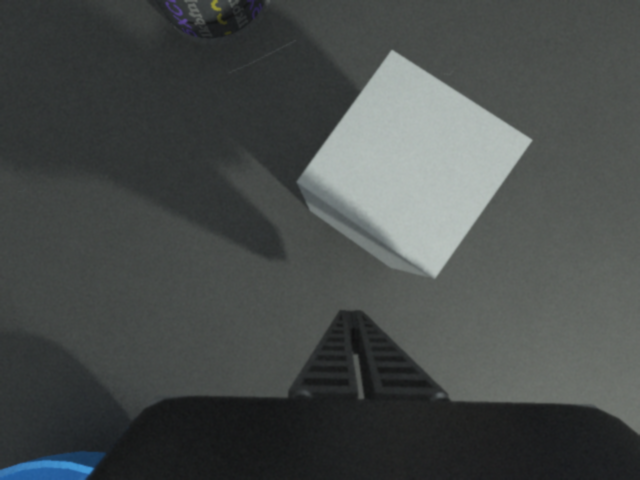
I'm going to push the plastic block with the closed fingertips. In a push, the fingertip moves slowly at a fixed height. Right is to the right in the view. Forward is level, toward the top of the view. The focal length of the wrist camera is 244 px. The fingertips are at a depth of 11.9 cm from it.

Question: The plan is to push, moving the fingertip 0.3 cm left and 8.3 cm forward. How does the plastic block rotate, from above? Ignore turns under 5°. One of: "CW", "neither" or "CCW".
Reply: CW

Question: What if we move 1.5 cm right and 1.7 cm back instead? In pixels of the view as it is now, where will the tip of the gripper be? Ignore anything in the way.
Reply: (382, 359)

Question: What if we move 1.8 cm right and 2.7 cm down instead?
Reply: (377, 310)

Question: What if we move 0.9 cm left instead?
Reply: (333, 322)

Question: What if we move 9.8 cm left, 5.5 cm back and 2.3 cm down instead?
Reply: (179, 405)

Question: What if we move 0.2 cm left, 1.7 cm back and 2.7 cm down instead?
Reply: (342, 338)
